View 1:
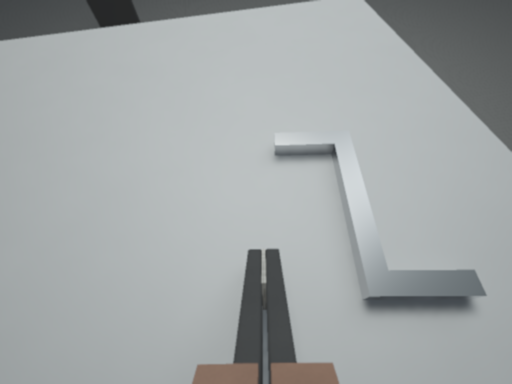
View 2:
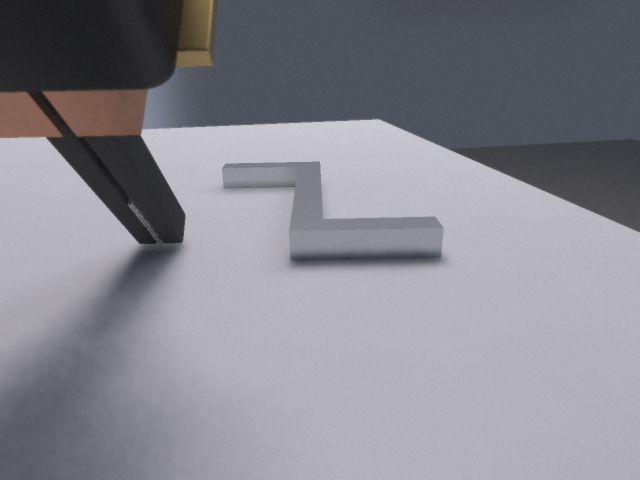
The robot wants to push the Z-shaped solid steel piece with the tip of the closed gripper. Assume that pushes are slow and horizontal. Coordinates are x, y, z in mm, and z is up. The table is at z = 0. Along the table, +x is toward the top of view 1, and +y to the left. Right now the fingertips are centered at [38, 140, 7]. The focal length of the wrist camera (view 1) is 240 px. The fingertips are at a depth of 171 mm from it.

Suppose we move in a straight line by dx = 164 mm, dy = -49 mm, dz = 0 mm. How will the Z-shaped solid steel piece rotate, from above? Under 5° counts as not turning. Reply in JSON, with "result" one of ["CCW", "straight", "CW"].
{"result": "CW"}

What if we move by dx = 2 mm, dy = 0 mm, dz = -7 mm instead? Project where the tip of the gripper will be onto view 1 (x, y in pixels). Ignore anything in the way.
[263, 258]

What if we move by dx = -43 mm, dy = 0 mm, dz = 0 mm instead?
[265, 328]

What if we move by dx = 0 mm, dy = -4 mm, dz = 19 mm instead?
[269, 250]

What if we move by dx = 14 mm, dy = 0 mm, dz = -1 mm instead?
[263, 241]

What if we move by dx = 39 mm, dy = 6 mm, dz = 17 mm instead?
[254, 200]
